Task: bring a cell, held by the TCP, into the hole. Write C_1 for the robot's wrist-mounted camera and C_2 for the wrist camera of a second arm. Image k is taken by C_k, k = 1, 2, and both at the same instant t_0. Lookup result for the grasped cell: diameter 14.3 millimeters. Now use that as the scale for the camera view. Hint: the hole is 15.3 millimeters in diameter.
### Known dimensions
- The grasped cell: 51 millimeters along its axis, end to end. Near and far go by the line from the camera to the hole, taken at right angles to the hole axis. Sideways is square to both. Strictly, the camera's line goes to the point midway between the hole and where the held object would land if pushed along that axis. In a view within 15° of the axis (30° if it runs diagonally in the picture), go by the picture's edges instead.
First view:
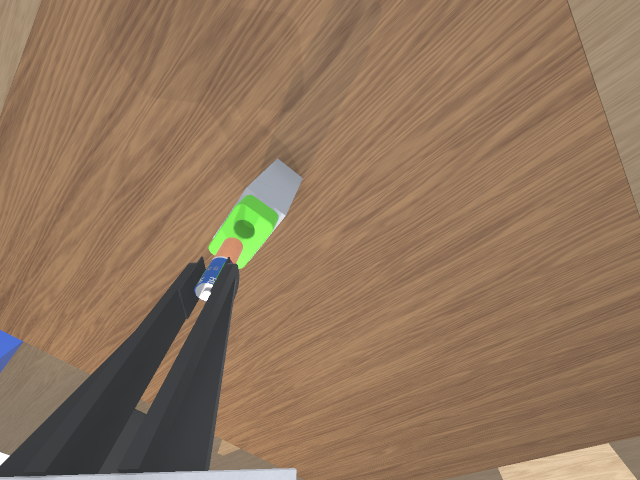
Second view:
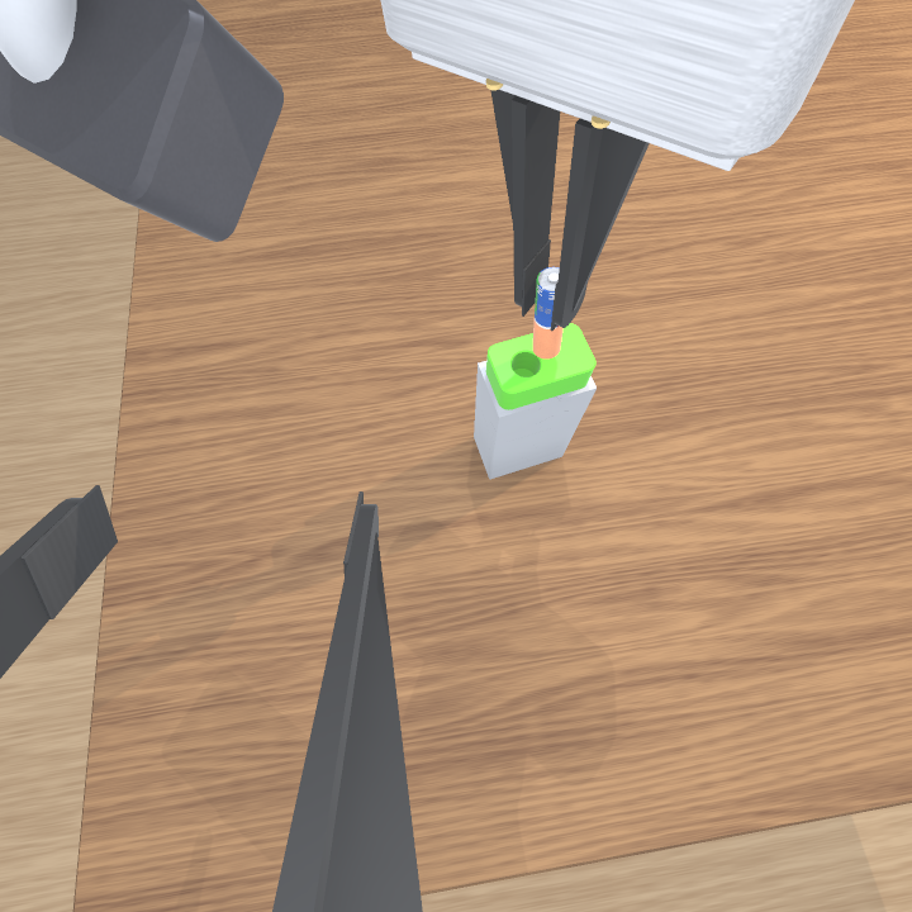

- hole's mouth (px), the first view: (244, 229)
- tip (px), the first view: (233, 245)
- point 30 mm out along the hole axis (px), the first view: (228, 251)
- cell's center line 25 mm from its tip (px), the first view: (222, 265)
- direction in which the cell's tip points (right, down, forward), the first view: [-0.04, -0.48, 0.87]
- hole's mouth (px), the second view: (526, 363)
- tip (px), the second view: (546, 347)
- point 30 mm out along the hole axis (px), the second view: (533, 330)
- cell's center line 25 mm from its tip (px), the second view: (549, 316)
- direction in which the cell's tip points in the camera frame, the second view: [0.09, 0.41, 0.91]
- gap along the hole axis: 9.5 mm
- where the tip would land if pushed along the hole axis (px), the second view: (543, 357)
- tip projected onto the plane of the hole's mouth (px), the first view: (237, 239)

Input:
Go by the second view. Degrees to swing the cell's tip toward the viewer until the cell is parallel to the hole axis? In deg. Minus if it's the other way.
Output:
-1

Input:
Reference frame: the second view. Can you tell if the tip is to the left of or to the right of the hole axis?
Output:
right

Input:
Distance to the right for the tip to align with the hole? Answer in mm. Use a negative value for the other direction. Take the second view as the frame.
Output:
-8.3

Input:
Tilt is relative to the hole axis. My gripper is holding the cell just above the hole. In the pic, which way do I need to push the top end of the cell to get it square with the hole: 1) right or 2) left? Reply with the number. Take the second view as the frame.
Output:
1

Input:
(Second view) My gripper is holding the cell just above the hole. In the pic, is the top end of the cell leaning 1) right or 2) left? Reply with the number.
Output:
2

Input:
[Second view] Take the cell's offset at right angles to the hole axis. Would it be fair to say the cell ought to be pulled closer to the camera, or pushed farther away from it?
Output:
pulled

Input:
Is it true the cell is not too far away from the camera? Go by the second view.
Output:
No
